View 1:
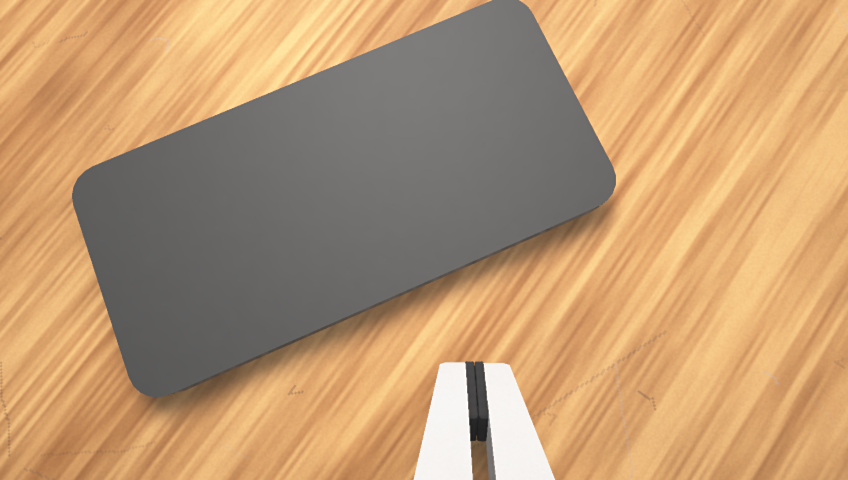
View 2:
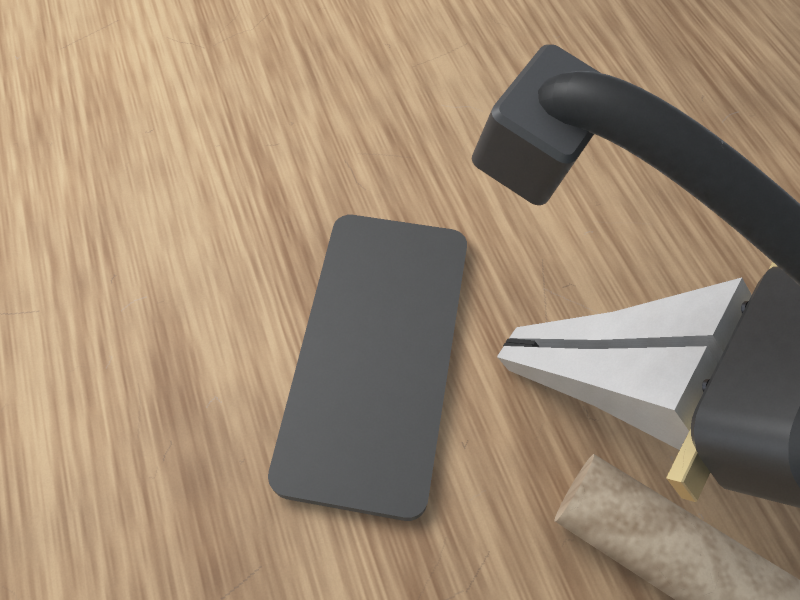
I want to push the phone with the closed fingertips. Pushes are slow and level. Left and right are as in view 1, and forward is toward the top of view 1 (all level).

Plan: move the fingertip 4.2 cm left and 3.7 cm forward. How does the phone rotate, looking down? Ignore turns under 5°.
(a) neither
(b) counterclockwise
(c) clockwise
c
